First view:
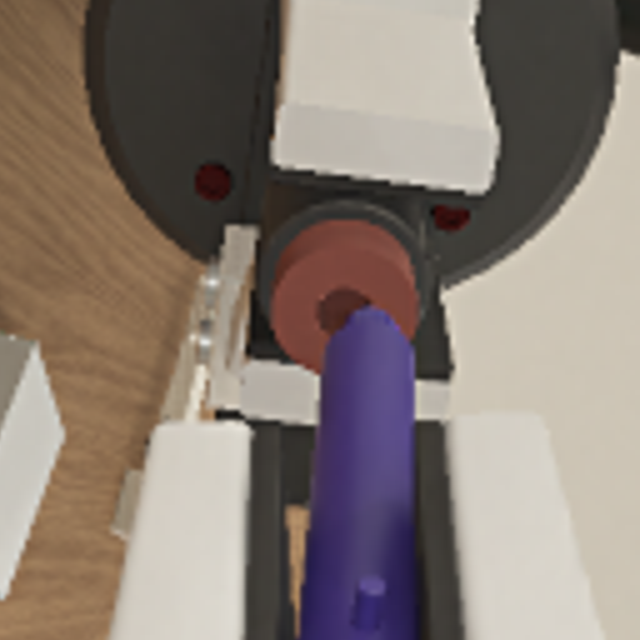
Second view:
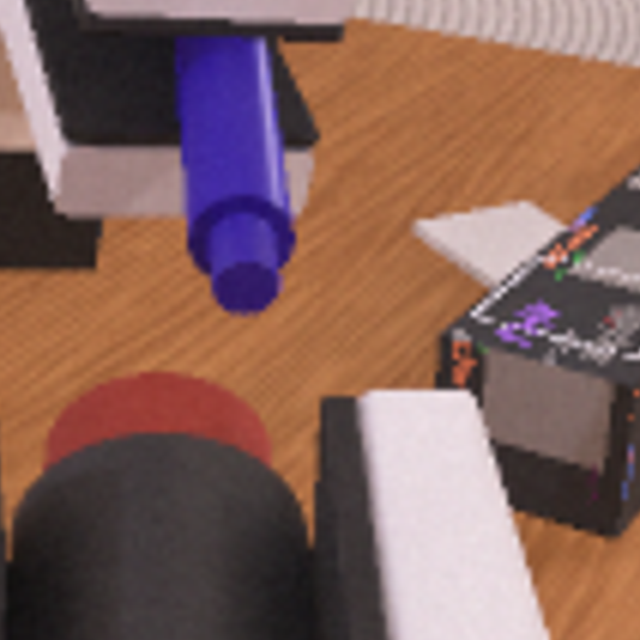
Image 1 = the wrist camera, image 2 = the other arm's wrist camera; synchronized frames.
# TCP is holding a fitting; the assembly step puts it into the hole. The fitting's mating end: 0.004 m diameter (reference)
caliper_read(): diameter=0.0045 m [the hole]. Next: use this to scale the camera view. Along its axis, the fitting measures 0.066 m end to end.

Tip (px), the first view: [370, 331]
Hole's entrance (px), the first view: [344, 314]
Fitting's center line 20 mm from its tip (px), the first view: [364, 475]
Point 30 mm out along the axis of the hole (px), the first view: [351, 510]
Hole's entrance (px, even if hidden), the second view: [157, 460]
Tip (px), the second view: [246, 288]
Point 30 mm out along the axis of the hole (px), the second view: [154, 147]
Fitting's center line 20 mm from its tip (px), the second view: [228, 116]
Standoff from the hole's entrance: 13.6 mm
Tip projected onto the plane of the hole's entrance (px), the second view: [257, 446]
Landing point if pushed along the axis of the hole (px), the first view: [365, 257]

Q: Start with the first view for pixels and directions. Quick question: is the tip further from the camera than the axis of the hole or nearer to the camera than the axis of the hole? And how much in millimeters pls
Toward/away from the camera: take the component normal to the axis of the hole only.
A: 5.0 mm nearer

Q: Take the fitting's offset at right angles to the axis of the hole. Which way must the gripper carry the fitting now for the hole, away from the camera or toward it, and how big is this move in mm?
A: Away from the camera, 5.0 mm.

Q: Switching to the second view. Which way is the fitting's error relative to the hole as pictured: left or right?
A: Right
